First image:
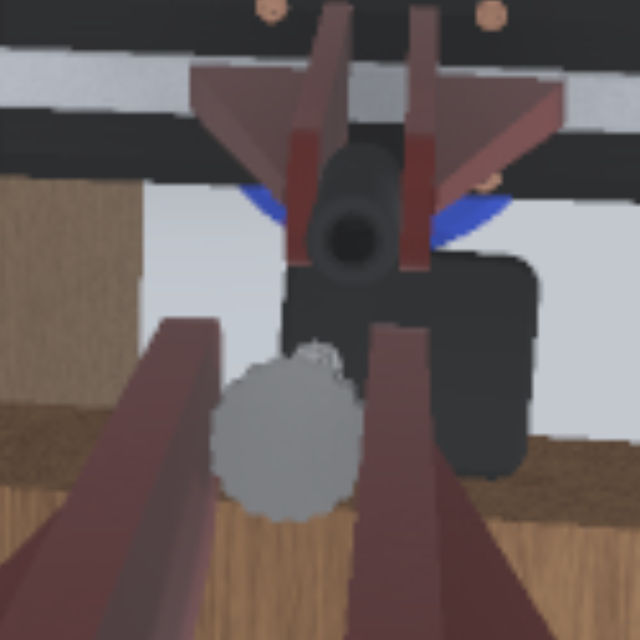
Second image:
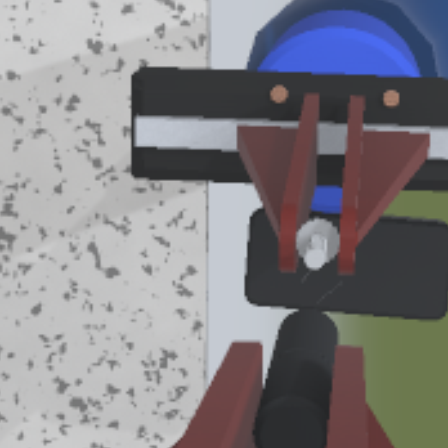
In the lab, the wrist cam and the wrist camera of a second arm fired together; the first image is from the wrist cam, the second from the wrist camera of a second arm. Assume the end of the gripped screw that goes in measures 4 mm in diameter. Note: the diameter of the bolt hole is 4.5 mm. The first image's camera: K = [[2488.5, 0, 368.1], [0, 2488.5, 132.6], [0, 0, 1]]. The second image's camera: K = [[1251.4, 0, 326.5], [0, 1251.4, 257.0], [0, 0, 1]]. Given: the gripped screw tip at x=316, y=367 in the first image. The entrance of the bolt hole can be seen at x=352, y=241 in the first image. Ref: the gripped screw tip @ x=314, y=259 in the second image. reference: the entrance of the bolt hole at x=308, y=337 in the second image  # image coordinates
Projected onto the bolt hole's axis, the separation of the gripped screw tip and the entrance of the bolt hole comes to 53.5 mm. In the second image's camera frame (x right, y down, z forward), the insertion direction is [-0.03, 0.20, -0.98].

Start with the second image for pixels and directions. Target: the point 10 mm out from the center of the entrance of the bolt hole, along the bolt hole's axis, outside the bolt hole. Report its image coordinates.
x=311, y=320

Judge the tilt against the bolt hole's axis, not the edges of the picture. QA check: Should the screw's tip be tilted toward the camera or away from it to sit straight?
The tip should be tilted 4° away from the camera.

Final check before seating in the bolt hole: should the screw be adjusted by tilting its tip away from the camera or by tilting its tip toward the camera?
It should be adjusted by tilting its tip 4° away from the camera.

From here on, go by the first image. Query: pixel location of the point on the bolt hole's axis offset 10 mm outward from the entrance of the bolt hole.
x=349, y=259

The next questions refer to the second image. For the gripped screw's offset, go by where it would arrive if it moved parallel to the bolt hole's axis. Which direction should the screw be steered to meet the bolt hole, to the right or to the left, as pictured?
It should be steered to the right.

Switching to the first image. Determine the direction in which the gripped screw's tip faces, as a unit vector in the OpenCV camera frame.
[0.03, -0.04, 1.00]

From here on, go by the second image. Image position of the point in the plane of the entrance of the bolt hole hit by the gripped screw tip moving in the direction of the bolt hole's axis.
x=300, y=332

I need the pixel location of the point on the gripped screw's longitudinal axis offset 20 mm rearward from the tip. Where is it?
x=316, y=247

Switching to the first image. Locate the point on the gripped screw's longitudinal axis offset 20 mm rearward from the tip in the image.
x=300, y=408

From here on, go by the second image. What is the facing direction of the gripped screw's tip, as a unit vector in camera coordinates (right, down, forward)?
[-0.01, 0.12, -0.99]

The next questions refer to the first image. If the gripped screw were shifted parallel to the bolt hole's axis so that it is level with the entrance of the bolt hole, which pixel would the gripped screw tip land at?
x=339, y=249

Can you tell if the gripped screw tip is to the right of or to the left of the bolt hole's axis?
Left
